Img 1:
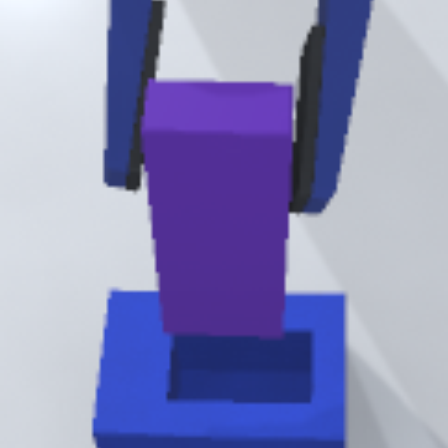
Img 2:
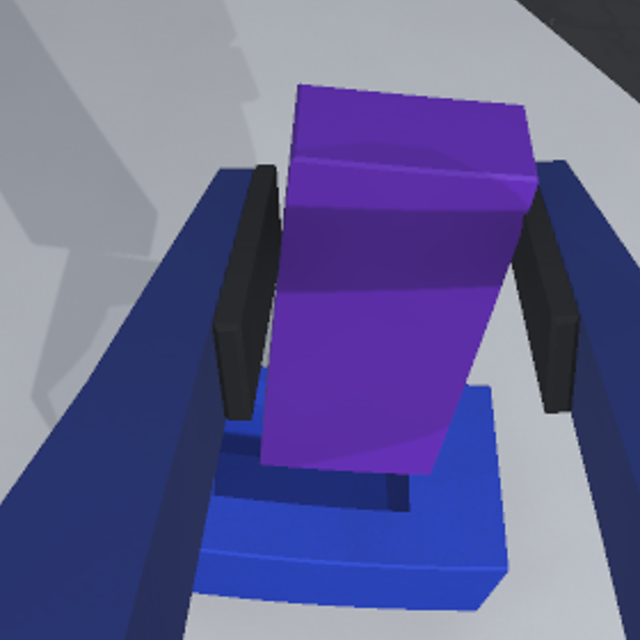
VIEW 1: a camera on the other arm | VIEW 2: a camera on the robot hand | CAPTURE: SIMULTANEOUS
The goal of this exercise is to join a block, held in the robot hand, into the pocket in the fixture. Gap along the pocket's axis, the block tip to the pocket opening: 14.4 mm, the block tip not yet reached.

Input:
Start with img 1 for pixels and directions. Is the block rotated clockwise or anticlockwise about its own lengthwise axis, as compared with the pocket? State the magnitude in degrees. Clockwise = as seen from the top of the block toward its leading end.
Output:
0°
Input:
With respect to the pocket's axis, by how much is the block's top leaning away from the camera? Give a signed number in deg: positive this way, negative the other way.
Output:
0
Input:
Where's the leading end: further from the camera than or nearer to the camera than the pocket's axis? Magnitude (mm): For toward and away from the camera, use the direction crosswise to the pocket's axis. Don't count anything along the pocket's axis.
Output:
further, 4.4 mm
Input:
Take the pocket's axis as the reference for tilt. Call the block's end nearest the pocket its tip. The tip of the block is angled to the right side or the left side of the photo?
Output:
It is angled to the left side.
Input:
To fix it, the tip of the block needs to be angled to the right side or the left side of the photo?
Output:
It needs to be angled to the right side.
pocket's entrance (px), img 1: [240, 365]
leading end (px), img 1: [224, 312]
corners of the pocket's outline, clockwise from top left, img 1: [173, 328], [312, 330], [311, 403], [166, 400]
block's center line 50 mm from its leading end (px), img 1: [220, 153]
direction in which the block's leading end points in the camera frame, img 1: [-0.01, 0.64, 0.77]
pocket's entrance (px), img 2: [313, 457]
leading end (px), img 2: [345, 438]
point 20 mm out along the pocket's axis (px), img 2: [331, 393]
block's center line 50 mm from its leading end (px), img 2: [397, 210]
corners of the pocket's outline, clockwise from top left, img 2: [222, 400], [406, 418], [410, 512], [213, 495]
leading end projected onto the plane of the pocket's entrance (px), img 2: [331, 481]
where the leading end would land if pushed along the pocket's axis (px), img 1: [228, 348]
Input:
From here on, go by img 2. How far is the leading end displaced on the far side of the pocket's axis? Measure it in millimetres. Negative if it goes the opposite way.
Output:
-3.3
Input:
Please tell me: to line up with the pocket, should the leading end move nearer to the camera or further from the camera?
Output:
further
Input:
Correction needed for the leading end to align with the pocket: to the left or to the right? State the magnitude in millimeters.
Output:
left, 3.7 mm
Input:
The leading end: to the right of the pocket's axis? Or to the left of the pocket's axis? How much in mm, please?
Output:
right, 3.7 mm
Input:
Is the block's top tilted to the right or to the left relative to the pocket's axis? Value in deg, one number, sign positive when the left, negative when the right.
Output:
2
